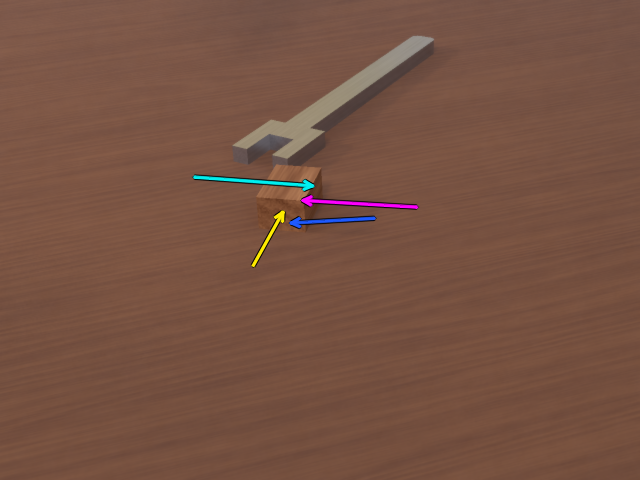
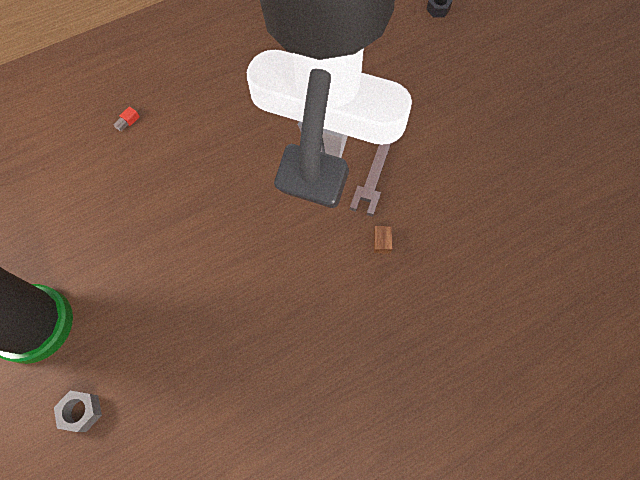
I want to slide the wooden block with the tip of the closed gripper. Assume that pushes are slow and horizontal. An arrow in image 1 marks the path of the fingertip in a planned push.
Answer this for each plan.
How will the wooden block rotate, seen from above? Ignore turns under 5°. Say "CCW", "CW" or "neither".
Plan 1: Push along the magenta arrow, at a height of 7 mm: neither
